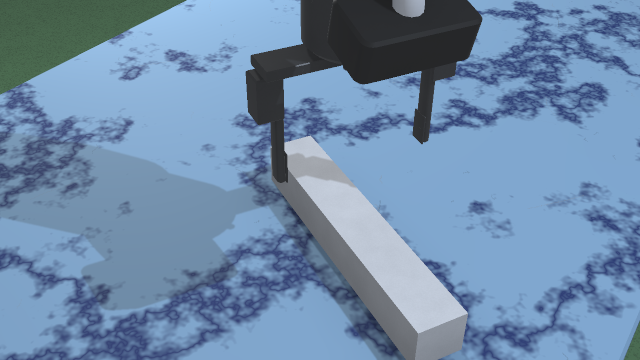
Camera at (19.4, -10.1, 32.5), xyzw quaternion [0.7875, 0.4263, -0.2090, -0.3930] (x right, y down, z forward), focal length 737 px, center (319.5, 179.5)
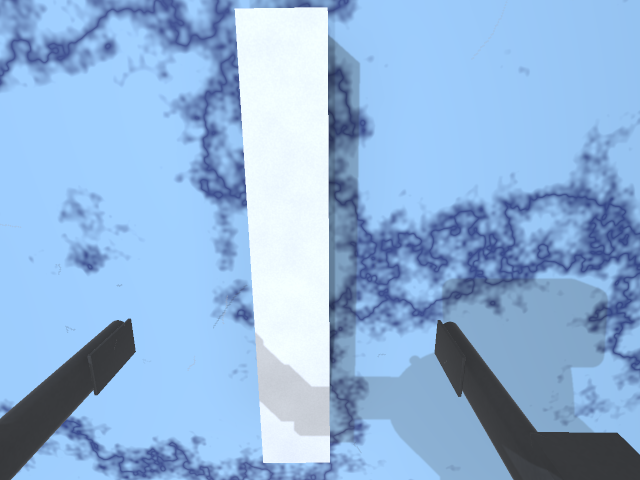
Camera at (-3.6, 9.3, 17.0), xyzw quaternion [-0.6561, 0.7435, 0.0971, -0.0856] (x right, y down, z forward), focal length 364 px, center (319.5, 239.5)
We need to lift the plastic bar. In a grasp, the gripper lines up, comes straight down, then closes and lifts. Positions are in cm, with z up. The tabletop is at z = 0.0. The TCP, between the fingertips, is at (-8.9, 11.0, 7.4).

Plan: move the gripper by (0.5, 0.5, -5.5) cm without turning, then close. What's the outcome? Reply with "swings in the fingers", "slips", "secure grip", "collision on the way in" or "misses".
secure grip

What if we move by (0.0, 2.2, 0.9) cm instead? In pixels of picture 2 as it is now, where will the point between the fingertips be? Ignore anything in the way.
(203, 360)
